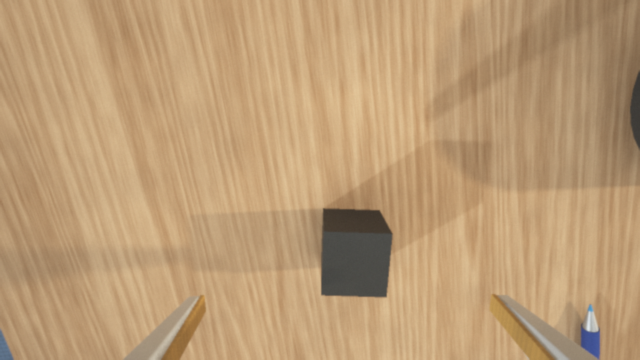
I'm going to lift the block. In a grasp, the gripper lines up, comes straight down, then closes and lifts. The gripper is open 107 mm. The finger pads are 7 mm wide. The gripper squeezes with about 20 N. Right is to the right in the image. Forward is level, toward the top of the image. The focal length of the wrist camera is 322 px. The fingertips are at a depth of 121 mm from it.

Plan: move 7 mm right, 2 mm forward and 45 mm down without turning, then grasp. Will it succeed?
Yes

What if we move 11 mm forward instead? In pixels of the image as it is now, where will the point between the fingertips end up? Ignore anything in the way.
[348, 274]

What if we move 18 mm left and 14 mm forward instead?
[298, 269]
